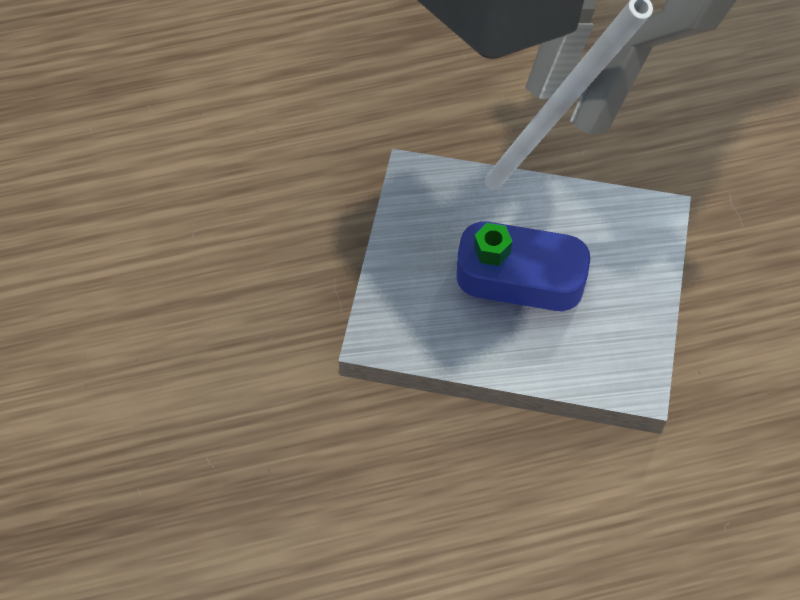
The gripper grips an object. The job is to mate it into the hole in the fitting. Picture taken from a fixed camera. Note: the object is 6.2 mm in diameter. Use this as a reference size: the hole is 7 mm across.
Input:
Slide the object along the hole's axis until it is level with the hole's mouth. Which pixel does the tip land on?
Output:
(487, 239)
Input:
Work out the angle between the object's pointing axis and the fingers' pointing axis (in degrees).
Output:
41
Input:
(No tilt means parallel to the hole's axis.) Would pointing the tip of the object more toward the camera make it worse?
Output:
No
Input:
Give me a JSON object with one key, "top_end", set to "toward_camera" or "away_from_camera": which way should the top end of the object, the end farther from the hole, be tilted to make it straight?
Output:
{"top_end": "away_from_camera"}
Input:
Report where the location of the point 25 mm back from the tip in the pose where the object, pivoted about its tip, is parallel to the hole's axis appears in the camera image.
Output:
(497, 139)
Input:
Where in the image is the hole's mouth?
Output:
(493, 238)
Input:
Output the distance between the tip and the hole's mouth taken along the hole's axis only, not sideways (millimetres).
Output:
39.6
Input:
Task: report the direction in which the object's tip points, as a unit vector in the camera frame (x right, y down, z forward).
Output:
[-0.21, 0.24, 0.95]
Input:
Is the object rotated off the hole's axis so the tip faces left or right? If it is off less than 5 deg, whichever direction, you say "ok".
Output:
Left
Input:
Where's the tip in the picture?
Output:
(493, 181)
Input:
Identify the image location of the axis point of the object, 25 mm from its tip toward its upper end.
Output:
(514, 155)
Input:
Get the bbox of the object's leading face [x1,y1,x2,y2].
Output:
[484, 172, 501, 189]
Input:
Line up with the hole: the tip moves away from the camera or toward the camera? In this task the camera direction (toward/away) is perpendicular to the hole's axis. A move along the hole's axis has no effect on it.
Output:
Away
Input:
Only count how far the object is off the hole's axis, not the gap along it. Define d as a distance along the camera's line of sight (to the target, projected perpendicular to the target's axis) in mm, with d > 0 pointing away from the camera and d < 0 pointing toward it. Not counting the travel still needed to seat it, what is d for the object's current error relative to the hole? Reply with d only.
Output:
-1.0
